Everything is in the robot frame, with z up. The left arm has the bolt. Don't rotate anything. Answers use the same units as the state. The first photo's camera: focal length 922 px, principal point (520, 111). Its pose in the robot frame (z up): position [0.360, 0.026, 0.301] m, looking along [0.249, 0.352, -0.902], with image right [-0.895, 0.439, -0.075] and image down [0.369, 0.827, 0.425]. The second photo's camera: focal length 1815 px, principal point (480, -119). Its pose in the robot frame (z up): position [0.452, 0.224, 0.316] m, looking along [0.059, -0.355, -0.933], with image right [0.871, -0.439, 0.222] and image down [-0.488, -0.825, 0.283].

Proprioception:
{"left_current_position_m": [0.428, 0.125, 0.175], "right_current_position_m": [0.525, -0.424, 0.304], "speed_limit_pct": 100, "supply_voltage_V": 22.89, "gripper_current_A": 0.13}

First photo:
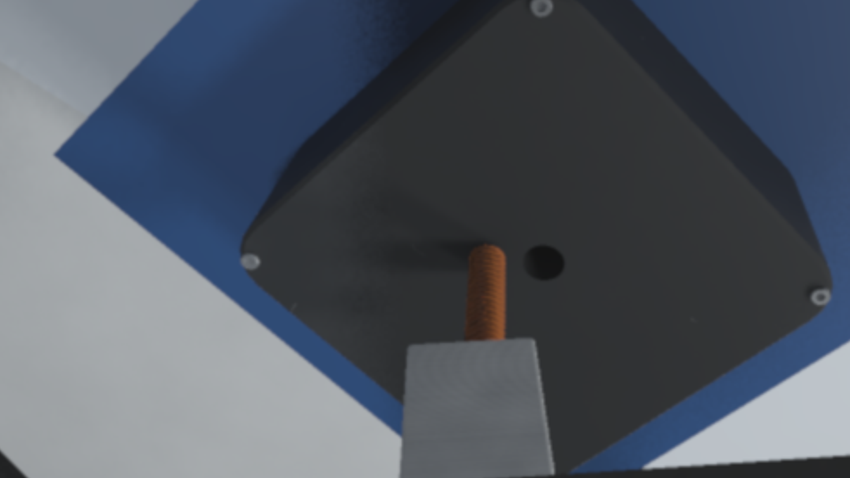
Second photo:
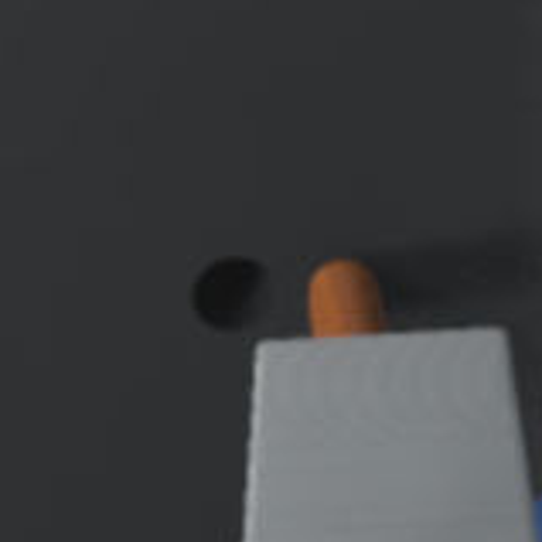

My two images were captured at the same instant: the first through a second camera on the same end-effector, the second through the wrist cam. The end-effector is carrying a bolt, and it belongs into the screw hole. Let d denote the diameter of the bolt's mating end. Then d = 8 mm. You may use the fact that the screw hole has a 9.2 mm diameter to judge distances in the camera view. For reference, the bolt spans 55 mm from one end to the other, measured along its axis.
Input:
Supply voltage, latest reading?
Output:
22.89 V
